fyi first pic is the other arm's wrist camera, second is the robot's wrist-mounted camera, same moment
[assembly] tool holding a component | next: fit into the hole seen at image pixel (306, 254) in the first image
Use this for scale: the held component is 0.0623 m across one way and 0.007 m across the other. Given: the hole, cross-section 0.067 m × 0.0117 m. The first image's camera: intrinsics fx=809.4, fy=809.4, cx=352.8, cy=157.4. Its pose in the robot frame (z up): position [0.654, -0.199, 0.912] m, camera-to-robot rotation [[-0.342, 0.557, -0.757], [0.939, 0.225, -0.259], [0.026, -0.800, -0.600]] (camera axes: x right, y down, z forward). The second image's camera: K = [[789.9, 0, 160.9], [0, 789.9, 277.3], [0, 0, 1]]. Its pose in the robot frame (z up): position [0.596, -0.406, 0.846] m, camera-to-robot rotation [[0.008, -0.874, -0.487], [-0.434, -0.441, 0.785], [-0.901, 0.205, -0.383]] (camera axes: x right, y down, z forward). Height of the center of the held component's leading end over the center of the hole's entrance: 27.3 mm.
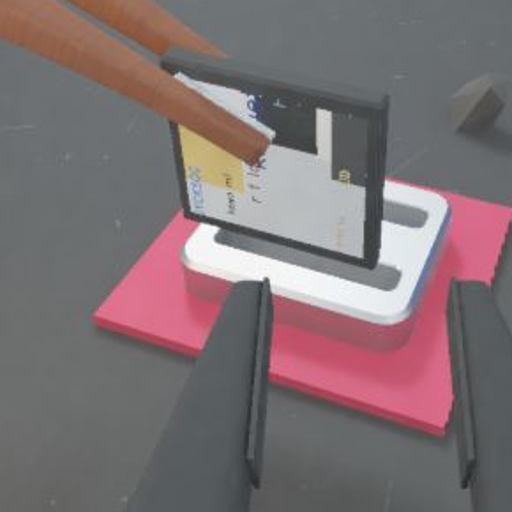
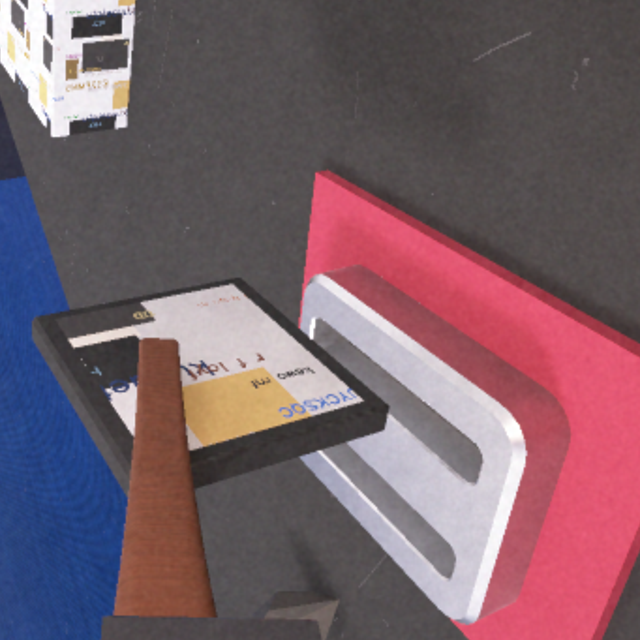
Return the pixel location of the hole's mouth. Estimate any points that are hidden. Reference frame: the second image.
(384, 392)
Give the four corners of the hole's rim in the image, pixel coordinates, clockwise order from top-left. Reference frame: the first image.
(226, 220), (404, 268), (393, 292), (211, 241)
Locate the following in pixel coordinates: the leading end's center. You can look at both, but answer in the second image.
(306, 344)
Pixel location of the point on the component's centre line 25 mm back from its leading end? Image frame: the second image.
(215, 365)
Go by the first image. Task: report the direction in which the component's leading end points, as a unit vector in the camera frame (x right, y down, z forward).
[-0.02, 0.78, 0.63]
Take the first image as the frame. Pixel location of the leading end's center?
(279, 238)
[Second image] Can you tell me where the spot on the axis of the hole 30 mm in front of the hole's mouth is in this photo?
(291, 422)
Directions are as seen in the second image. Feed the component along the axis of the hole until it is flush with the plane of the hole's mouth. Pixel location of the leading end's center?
(394, 318)
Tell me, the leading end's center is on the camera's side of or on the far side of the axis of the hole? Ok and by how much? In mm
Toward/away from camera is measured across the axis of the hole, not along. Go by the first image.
21.0 mm to the camera's side
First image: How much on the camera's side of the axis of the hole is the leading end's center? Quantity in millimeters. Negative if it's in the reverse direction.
21.0
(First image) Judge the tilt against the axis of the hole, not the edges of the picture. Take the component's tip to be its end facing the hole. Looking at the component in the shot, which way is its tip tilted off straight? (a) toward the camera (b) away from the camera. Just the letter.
b
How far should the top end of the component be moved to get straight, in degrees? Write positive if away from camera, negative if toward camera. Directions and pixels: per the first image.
+2°
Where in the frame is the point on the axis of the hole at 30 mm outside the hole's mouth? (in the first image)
(305, 186)
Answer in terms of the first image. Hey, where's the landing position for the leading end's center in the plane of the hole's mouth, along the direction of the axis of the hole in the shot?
(282, 300)
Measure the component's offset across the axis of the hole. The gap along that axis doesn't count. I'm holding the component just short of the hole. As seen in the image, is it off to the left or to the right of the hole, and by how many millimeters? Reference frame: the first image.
To the left, 8.3 mm
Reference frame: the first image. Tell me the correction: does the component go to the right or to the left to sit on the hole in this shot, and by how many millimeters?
To the right, 8.3 millimeters
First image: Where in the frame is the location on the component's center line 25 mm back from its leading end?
(276, 175)
